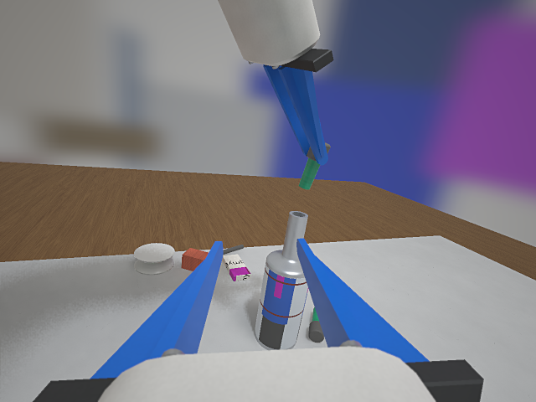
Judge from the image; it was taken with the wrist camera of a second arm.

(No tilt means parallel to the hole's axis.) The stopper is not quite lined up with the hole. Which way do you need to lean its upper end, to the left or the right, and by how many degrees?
To the left, 10.4°
